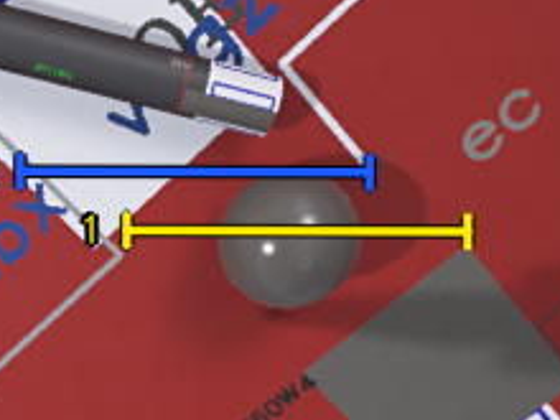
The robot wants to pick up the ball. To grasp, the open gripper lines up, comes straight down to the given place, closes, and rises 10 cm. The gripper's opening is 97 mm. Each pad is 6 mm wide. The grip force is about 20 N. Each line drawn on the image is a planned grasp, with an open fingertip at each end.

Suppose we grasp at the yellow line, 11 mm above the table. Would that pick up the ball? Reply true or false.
true
